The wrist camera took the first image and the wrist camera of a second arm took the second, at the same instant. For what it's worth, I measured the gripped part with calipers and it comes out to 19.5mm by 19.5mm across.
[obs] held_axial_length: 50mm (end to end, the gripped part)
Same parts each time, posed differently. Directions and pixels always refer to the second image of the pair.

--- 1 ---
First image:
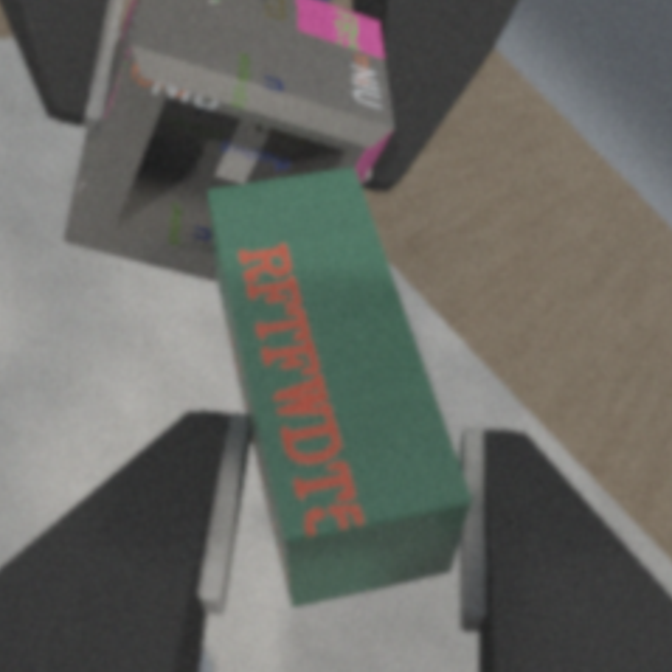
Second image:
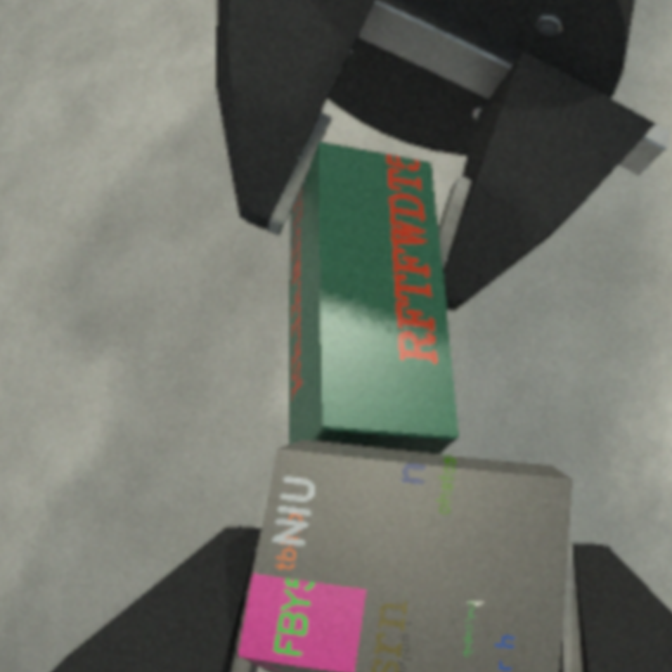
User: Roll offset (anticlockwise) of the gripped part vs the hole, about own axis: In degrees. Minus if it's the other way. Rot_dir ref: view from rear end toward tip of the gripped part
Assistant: 23.1

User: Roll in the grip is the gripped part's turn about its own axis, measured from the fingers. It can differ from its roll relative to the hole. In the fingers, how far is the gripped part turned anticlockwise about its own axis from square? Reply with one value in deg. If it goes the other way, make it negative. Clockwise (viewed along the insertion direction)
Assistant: -1.1

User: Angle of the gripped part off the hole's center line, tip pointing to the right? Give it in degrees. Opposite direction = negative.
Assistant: 11.1
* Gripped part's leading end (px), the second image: (370, 458)
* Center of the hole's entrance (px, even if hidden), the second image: (425, 488)
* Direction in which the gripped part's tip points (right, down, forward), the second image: [0.08, 0.88, -0.47]

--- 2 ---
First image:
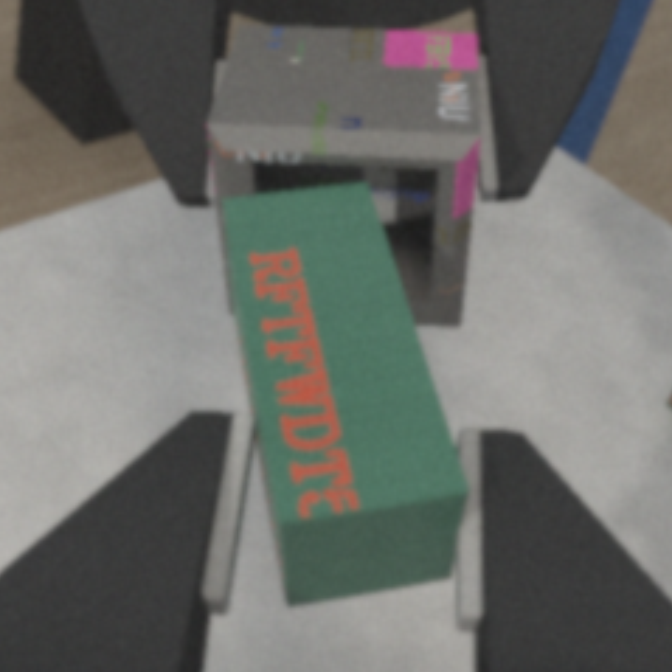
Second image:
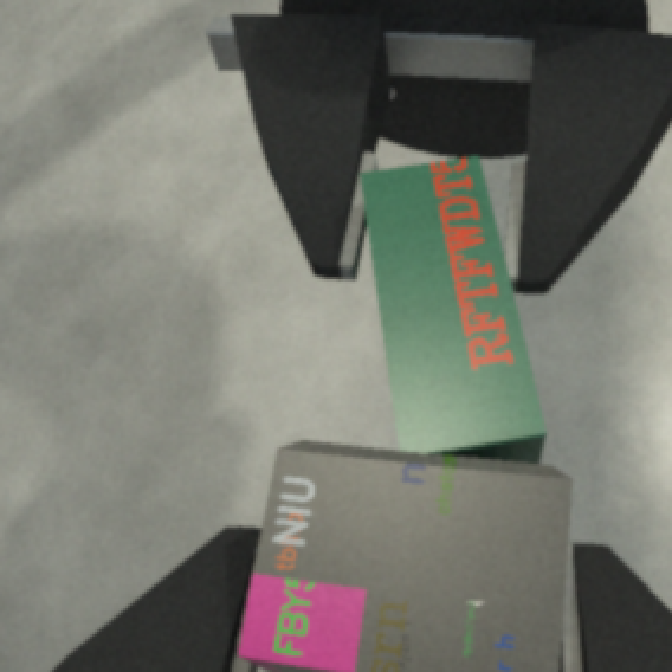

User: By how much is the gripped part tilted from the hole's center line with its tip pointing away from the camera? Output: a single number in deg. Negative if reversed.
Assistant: -1.7

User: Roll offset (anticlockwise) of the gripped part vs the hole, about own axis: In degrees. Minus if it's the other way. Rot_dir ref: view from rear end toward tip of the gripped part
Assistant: -1.2

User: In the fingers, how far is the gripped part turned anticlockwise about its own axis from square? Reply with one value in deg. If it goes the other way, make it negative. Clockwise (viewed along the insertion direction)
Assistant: -0.1

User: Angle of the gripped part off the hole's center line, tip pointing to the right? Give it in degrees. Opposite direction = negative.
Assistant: 15.5
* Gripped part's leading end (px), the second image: (474, 473)
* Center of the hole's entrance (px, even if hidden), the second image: (425, 488)
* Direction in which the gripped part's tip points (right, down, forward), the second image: [0.15, 0.86, -0.50]

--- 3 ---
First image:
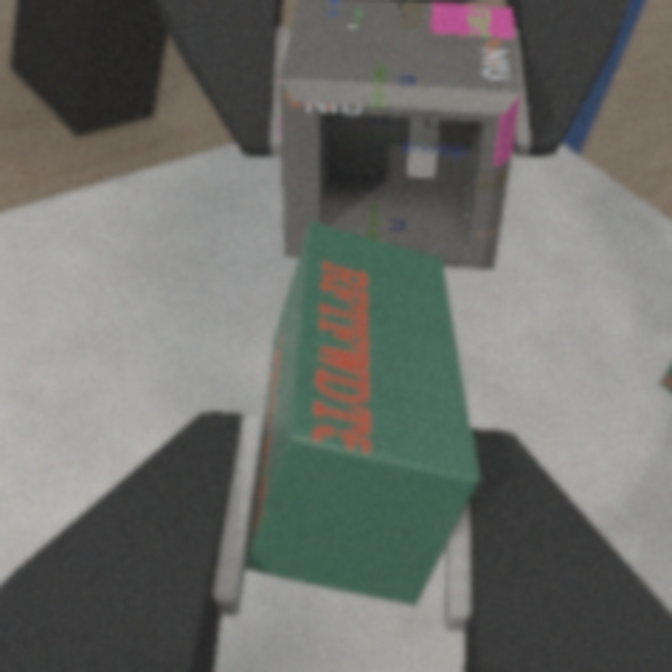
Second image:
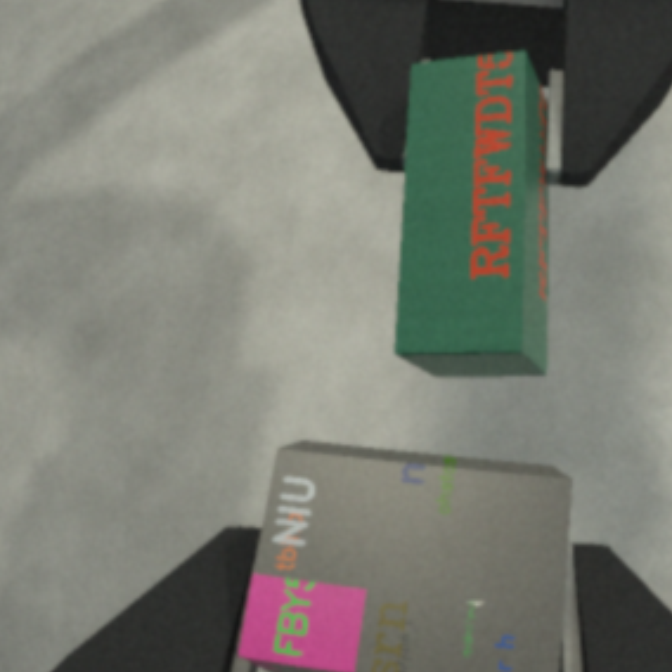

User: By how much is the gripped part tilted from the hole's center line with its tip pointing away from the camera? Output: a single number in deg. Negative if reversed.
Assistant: 16.3

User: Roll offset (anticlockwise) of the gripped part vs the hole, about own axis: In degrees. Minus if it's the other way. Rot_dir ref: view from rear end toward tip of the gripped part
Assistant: -15.5

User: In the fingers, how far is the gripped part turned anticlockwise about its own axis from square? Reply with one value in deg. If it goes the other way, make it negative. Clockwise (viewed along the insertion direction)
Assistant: -15.0

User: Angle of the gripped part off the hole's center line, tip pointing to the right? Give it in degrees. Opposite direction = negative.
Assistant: 4.2
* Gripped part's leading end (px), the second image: (474, 366)
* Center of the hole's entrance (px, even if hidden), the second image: (425, 488)
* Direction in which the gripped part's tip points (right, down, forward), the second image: [-0.05, 0.98, -0.21]

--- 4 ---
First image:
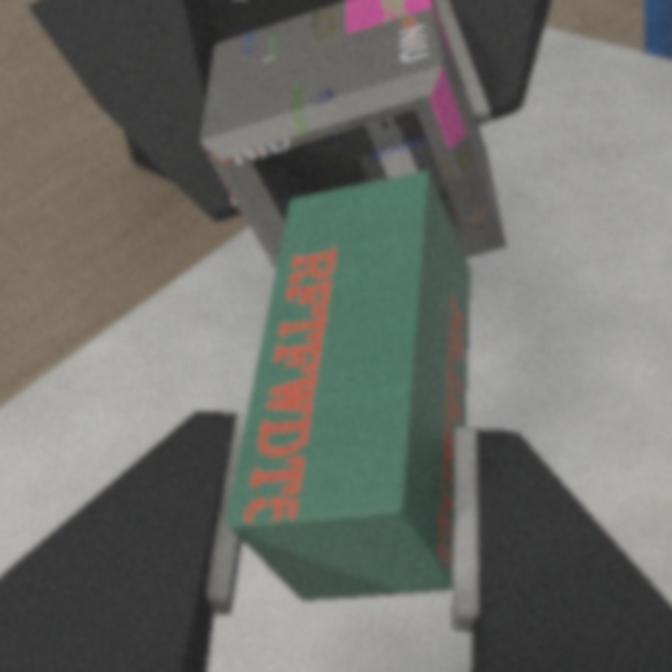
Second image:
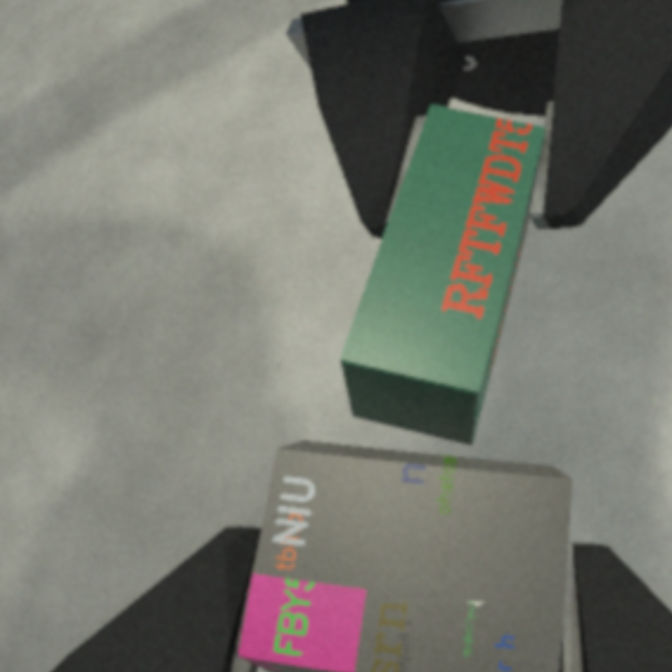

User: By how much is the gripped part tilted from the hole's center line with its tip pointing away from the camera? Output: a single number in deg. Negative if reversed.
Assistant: 0.7

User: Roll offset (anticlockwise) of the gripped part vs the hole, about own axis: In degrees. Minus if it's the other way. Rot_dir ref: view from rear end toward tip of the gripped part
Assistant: 1.3

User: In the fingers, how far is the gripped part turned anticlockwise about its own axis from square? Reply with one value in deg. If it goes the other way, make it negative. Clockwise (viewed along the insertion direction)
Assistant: 22.2

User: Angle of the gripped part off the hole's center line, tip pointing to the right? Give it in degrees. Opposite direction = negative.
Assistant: -7.9
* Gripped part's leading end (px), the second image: (409, 406)
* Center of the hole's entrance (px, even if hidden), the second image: (425, 488)
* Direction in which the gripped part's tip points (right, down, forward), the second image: [-0.26, 0.85, -0.46]
